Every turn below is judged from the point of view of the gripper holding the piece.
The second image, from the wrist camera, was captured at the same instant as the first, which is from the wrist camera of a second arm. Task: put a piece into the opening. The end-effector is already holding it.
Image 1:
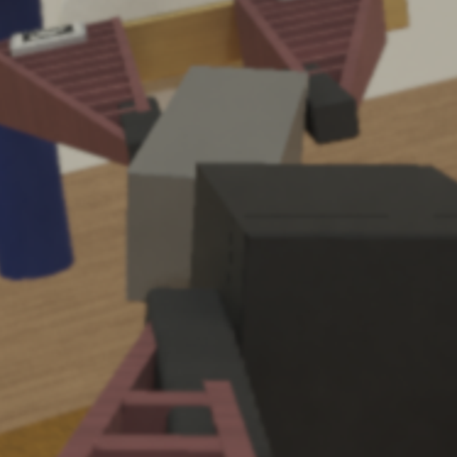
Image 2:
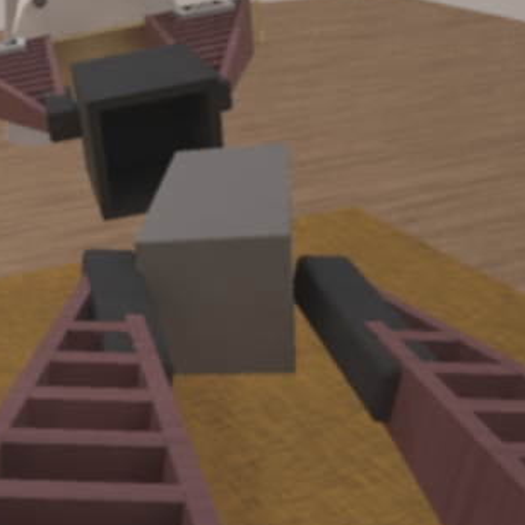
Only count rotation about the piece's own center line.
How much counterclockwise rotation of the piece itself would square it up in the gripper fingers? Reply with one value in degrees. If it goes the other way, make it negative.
-10.9
